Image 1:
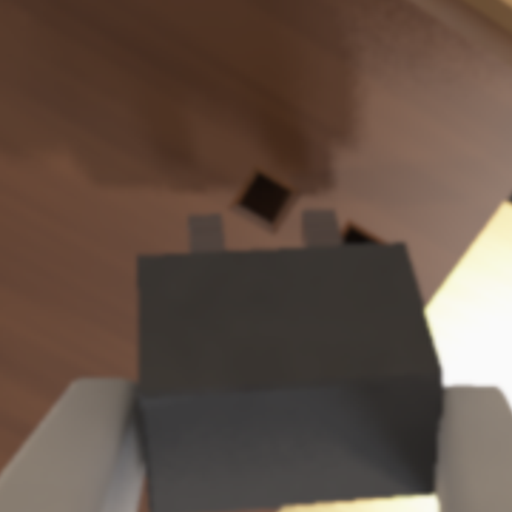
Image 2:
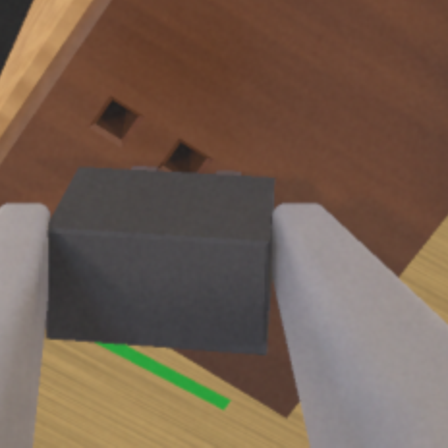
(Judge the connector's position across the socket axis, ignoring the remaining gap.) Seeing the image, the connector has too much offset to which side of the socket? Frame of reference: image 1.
The left
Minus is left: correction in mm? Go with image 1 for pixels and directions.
3.6 mm
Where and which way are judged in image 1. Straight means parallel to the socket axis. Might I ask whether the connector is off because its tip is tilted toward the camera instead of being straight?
Yes
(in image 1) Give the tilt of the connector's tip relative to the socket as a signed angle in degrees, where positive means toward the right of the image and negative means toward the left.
-5°
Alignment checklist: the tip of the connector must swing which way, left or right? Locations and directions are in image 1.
right
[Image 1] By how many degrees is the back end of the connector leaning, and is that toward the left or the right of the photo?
5°, toward the right.
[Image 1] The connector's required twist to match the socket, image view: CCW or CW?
CW
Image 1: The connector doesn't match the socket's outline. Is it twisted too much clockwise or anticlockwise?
anticlockwise
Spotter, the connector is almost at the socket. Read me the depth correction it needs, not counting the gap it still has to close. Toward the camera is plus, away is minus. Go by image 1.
-1.8 mm
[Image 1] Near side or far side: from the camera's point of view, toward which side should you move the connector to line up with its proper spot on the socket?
Far side
